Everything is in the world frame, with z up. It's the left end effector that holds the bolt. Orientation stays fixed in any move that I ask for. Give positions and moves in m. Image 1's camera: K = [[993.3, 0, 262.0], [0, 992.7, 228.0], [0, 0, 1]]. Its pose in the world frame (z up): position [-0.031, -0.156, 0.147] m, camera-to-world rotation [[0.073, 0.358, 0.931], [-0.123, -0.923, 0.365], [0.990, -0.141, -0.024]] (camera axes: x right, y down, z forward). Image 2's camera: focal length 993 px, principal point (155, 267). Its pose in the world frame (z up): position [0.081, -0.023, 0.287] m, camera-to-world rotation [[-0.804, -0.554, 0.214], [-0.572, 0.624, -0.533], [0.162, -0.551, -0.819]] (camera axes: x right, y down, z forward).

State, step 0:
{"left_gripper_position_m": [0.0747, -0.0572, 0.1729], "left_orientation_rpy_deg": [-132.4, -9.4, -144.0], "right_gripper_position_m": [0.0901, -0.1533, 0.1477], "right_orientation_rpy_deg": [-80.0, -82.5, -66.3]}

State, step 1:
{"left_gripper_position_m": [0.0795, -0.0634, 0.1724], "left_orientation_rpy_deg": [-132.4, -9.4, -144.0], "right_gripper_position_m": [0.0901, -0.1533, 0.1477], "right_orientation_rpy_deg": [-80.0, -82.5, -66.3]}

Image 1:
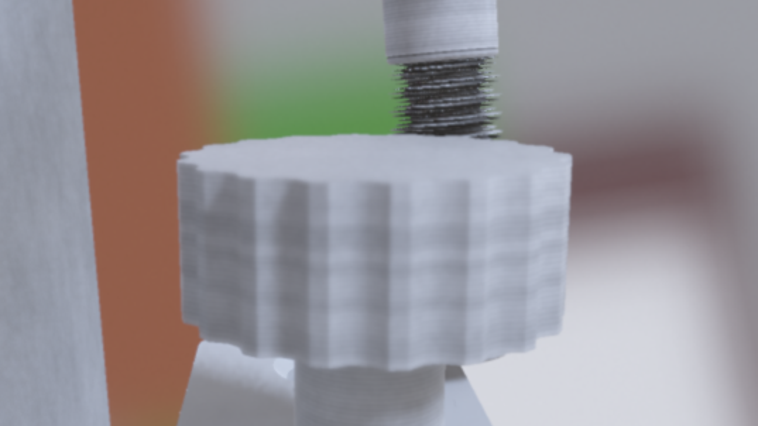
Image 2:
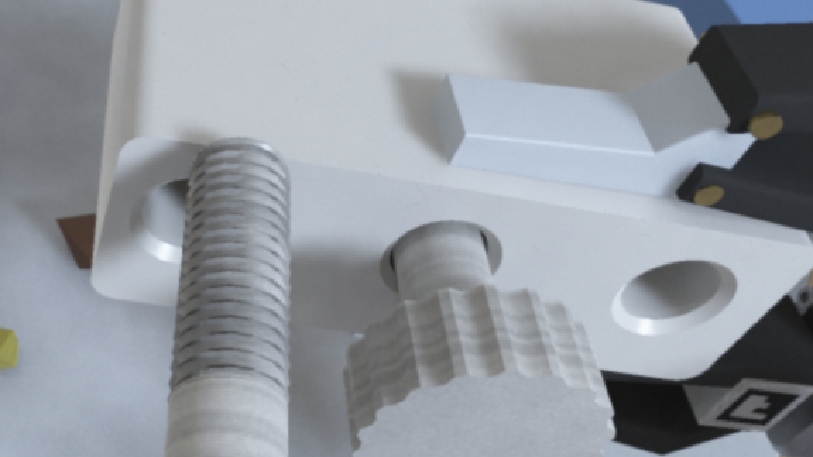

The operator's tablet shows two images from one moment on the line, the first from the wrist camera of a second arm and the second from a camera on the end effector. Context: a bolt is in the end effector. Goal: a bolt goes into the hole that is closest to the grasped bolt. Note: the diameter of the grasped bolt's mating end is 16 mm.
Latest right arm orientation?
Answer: [-80.0, -82.5, -66.3]
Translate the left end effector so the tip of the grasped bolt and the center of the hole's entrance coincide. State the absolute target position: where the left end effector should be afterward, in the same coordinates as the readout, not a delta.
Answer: [0.0839, -0.0621, 0.1556]
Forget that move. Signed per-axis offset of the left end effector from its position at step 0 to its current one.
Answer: [0.0048, -0.0062, -0.0005]
